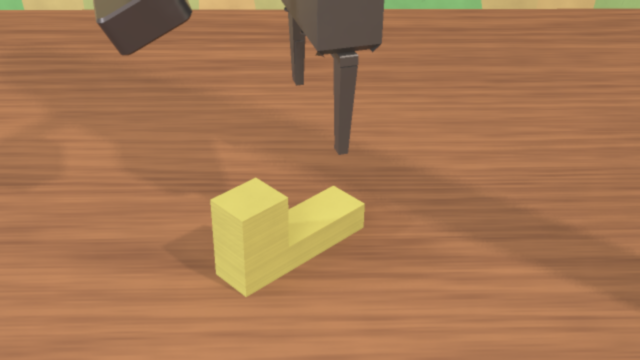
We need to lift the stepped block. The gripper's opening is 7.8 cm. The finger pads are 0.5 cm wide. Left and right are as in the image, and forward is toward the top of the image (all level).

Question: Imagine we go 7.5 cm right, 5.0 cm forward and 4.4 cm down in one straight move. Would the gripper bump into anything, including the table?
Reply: No
